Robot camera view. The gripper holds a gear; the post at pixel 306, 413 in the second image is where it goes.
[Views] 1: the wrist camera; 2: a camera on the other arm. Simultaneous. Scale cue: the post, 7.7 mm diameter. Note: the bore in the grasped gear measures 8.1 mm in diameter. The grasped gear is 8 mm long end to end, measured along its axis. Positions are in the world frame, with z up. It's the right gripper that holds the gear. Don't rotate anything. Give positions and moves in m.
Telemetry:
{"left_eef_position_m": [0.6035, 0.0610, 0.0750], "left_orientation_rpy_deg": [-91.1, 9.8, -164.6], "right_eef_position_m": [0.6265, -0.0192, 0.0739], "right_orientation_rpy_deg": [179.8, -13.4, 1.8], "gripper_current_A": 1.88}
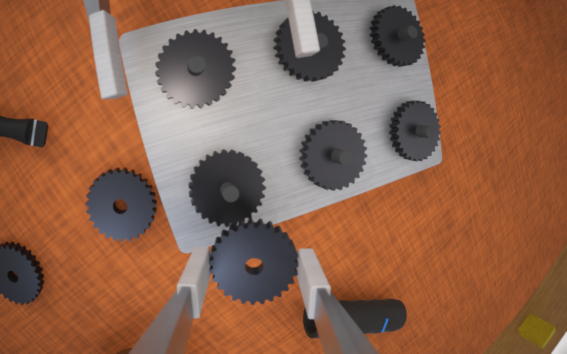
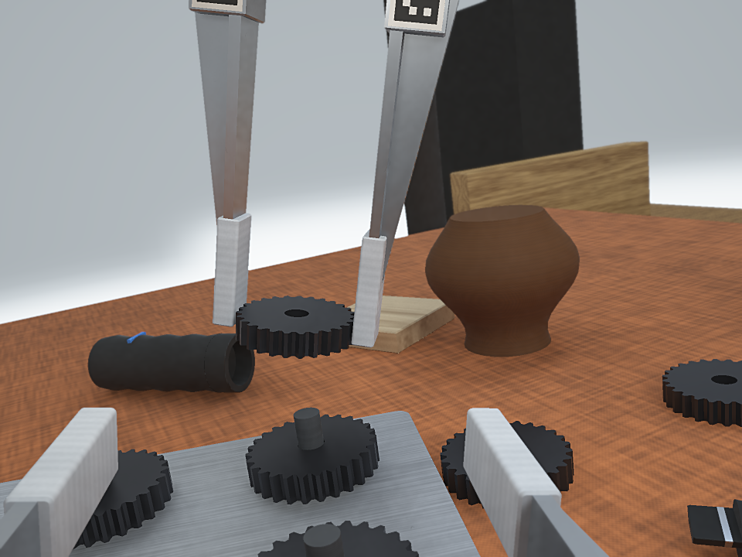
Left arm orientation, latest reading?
[-91.1, 9.8, -164.6]
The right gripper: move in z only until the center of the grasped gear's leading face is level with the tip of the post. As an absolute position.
[0.6265, -0.0192, 0.0585]
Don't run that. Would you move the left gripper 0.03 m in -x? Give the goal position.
[0.5735, 0.0610, 0.0750]
